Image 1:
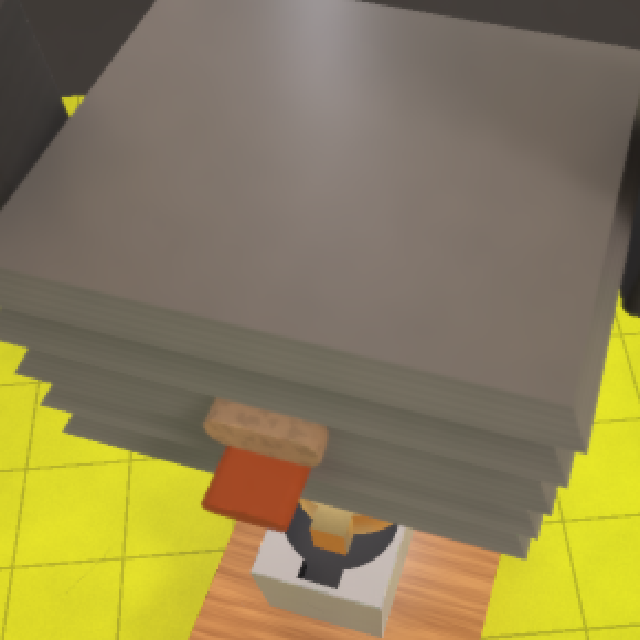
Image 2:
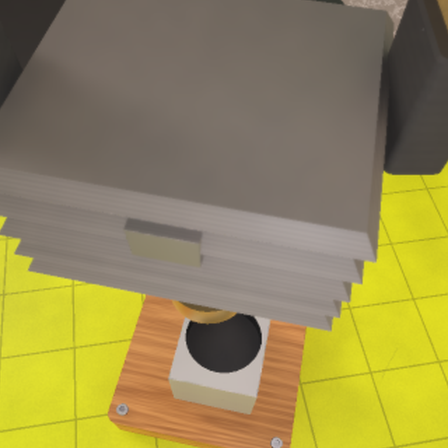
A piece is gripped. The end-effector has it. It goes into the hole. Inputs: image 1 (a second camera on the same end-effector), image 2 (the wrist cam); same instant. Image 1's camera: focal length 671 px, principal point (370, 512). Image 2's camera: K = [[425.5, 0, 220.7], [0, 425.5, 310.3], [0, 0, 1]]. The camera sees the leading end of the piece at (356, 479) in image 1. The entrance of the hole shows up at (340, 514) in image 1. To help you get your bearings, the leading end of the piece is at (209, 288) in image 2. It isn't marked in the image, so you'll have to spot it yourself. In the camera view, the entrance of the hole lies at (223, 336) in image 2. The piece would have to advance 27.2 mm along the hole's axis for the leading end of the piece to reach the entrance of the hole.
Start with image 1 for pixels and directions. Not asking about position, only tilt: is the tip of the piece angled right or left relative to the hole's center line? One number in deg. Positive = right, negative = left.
-1
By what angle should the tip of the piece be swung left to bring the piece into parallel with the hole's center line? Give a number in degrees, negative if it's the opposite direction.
-1
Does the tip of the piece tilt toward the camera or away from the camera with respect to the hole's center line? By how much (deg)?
toward, 1 deg
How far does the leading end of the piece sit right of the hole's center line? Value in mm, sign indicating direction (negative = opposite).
4.2
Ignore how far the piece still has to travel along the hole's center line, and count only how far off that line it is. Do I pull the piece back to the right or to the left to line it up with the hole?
left
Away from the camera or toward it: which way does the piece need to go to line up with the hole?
away
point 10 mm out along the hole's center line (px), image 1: (337, 495)
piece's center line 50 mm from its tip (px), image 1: (345, 290)
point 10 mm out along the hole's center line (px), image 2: (224, 324)
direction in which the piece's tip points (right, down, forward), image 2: [-0.01, 0.41, 0.91]
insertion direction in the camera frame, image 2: [-0.02, 0.43, 0.90]
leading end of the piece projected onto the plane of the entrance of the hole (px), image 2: (209, 325)
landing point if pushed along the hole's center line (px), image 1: (361, 532)
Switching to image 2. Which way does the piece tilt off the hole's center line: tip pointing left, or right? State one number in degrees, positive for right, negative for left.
1
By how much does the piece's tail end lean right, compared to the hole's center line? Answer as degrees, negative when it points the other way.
-1
